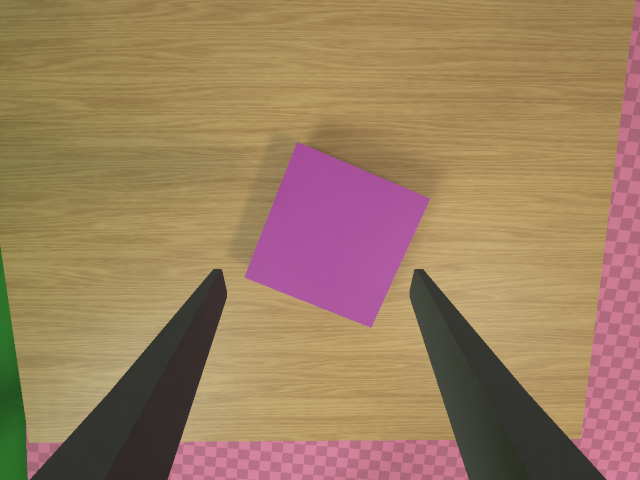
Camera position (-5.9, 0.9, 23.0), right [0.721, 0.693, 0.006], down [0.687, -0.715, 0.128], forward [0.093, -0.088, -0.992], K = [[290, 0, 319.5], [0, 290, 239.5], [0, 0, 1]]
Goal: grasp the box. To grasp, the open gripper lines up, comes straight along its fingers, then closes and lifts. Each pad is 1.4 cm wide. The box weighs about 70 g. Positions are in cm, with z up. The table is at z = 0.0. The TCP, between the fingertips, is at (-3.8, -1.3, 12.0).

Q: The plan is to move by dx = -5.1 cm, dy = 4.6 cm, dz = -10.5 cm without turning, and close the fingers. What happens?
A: It slips out as the fingers close.

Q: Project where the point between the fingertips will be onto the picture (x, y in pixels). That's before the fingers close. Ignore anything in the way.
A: (311, 149)
